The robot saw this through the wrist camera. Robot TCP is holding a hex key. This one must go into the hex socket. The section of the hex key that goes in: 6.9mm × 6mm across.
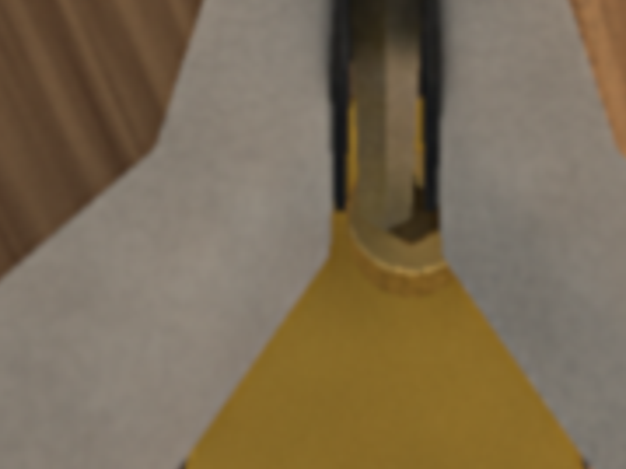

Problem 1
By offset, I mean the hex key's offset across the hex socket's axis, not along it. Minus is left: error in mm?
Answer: -3.1 mm
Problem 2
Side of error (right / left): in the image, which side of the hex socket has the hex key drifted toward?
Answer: Left
